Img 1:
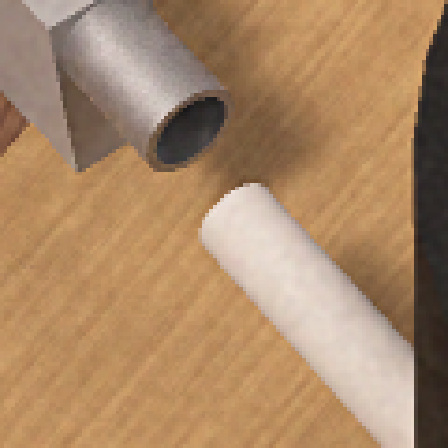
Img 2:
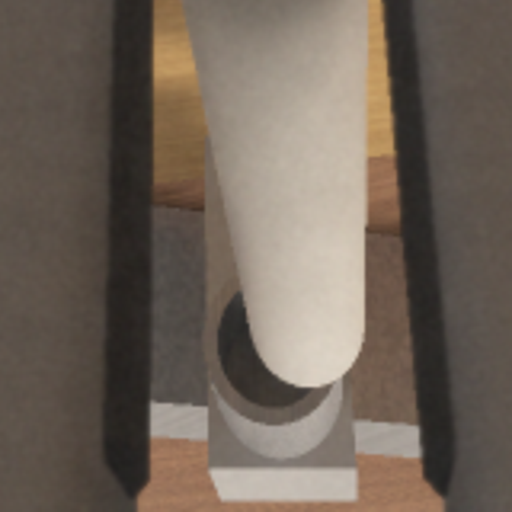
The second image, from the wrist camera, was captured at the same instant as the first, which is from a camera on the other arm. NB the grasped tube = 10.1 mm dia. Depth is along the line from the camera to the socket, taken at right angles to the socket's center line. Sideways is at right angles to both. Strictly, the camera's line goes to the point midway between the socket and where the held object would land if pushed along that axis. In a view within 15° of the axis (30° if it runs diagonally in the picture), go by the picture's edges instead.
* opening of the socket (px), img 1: [191, 130]
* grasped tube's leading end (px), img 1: [233, 216]
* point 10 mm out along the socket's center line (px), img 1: [240, 185]
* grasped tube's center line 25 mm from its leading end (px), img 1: [364, 361]
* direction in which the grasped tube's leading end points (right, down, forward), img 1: [-0.61, -0.67, 0.41]
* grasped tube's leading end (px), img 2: [306, 318]
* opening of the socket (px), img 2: [272, 341]
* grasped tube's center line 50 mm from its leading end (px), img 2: [289, 139]
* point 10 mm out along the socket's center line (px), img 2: [268, 317]
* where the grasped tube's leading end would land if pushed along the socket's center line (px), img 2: [310, 352]
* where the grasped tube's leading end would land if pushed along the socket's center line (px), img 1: [166, 141]
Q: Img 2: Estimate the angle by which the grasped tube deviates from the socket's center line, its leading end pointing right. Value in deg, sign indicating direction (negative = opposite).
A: 0.0
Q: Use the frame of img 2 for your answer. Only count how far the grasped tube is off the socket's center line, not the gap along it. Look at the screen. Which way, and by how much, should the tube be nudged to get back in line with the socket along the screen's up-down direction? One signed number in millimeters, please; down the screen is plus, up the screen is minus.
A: -0.9 mm
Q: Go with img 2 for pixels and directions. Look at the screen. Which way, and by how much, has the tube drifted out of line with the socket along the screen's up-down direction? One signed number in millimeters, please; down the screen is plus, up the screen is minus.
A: +0.9 mm
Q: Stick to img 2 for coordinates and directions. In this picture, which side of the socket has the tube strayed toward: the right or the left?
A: It has strayed toward the right.
